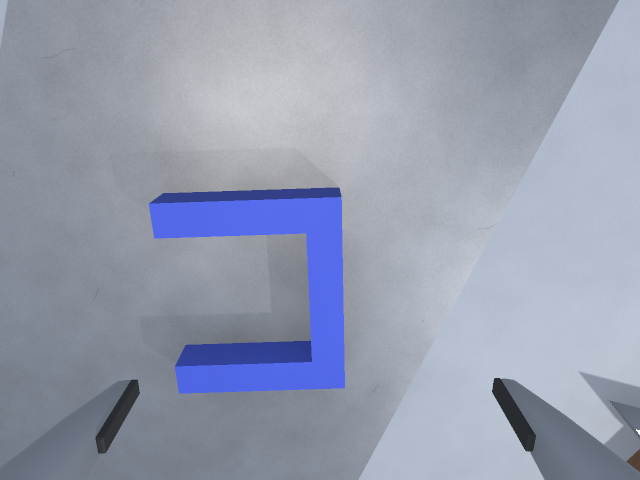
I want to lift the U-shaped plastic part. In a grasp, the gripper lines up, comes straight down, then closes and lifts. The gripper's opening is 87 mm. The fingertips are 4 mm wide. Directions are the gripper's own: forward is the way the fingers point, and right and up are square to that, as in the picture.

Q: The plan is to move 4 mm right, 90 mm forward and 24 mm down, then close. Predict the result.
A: It's held firmly, and lifts cleanly.

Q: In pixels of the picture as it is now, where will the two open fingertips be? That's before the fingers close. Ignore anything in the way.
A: (228, 304) and (420, 303)
